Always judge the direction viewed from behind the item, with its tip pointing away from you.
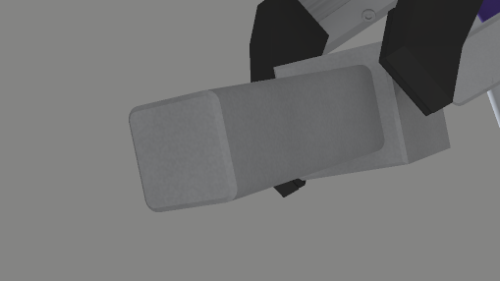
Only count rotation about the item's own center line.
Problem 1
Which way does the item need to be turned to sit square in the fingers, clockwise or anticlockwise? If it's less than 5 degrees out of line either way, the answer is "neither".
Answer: Clockwise
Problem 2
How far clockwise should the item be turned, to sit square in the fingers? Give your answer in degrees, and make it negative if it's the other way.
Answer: +19
